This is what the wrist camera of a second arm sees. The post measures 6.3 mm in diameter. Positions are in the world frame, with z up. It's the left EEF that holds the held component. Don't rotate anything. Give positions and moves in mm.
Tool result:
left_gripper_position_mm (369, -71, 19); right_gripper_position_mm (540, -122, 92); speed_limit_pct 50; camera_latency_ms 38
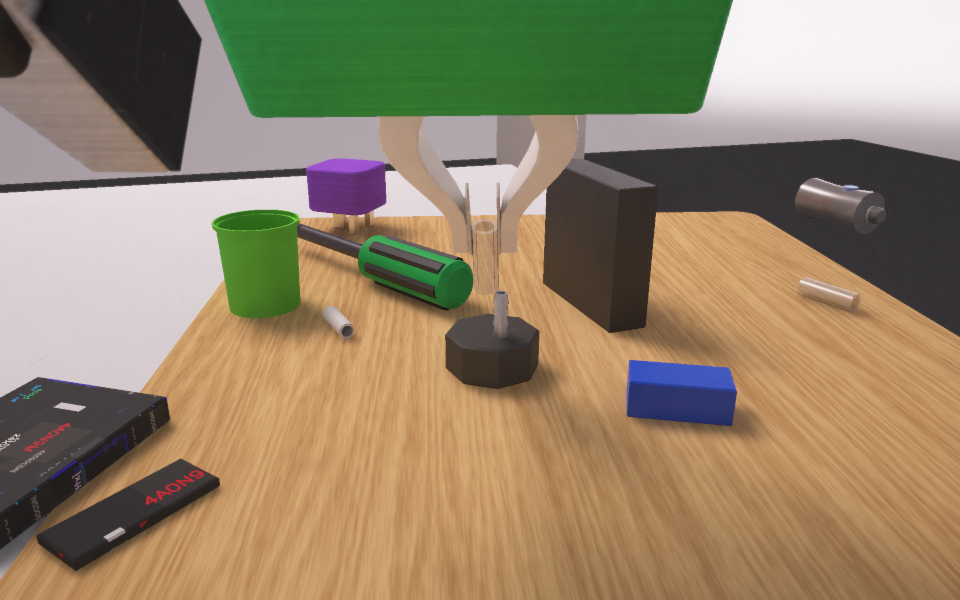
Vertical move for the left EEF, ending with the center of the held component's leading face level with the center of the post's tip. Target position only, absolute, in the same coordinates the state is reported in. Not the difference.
(369, -71, 17)
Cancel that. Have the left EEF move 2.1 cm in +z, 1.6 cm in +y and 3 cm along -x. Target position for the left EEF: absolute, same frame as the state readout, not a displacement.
(339, -55, 40)
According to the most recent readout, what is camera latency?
38 ms
